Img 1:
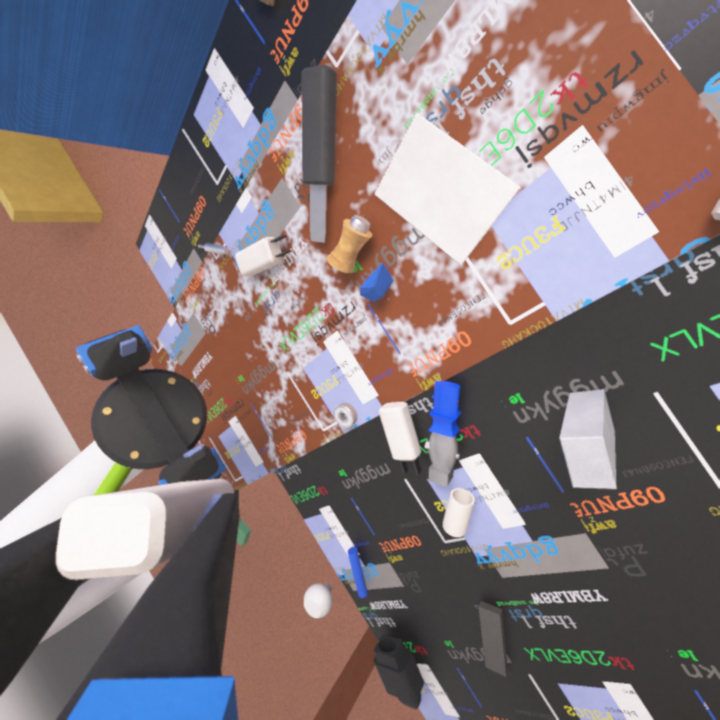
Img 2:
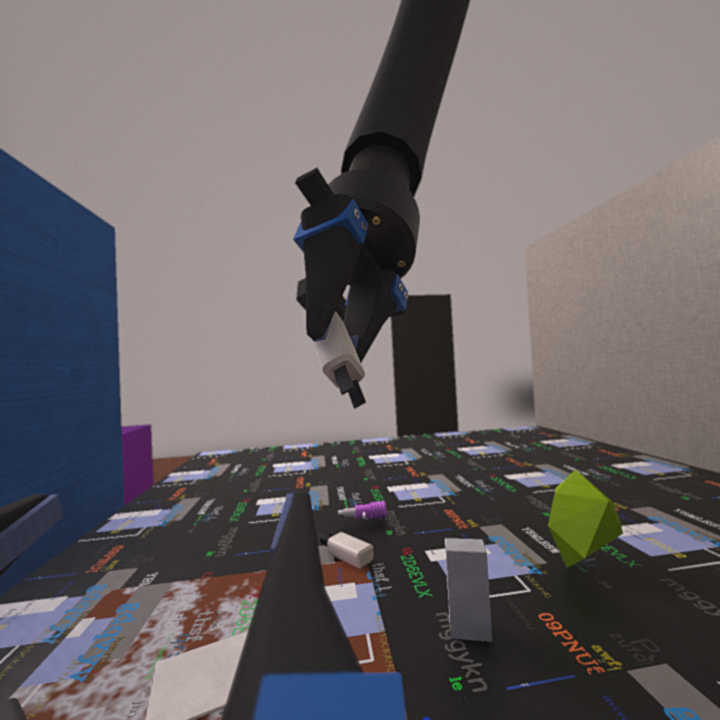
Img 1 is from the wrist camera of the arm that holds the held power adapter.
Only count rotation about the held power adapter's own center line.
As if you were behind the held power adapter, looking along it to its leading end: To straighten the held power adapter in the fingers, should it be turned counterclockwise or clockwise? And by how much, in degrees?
clockwise, 4°
